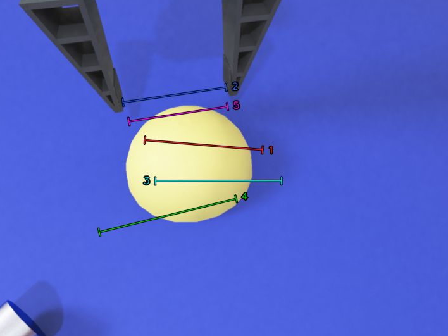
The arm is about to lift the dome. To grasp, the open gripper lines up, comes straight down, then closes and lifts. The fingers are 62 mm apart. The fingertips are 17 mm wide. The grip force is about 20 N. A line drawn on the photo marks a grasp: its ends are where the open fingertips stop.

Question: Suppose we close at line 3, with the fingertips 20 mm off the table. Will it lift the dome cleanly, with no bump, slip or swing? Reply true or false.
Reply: false
